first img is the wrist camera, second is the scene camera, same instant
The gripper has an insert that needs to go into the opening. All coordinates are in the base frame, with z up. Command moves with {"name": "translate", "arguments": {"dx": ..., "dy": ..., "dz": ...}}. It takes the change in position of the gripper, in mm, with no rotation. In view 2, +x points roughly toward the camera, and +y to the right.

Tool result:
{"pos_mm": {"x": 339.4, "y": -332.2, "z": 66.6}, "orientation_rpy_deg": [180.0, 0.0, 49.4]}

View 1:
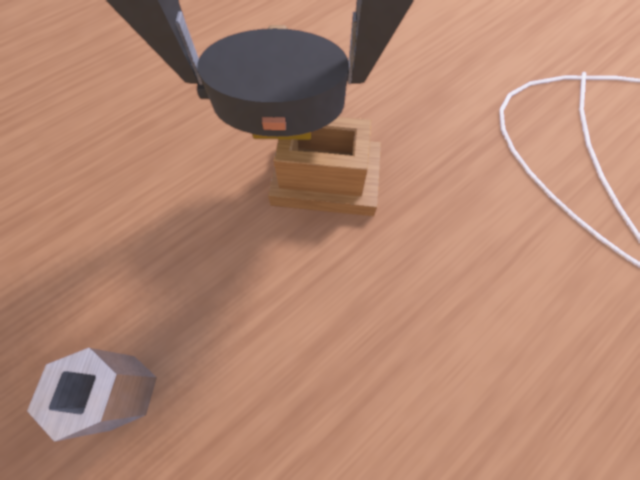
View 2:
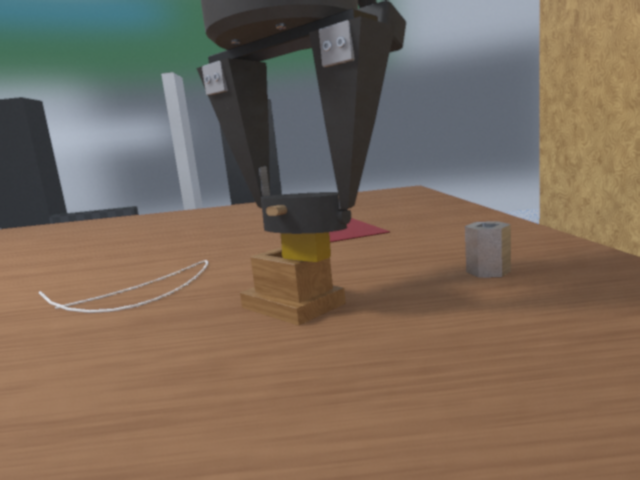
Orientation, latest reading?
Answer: [180.0, 0.0, 49.4]
